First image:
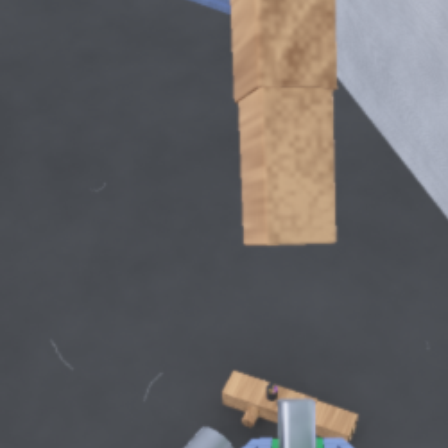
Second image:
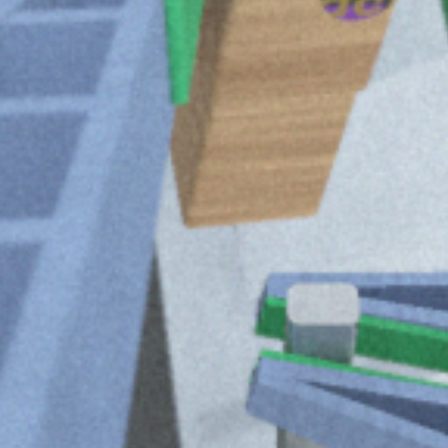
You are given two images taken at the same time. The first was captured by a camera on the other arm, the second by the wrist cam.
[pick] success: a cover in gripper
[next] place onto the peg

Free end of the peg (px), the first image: (295, 400)
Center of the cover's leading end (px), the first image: (288, 244)
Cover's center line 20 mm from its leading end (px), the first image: (284, 116)
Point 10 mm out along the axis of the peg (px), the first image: (293, 333)
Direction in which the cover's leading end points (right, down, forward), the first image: [0.03, 0.99, 0.16]
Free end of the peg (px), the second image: (323, 303)
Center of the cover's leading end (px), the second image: (241, 176)
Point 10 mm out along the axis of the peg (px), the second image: (328, 257)
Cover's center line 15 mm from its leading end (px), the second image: (264, 92)
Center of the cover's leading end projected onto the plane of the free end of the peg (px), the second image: (237, 298)
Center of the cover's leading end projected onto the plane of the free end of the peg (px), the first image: (292, 396)

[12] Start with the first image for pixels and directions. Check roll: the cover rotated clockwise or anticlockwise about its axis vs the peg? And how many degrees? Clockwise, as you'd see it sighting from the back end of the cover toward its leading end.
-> 11 degrees anticlockwise

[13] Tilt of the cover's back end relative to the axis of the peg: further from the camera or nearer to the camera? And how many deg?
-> 7 degrees nearer

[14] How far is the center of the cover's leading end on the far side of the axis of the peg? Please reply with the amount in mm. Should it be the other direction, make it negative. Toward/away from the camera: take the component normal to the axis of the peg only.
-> +10.3

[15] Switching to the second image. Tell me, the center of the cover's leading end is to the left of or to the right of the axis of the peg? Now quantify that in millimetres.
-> 10.3 mm left
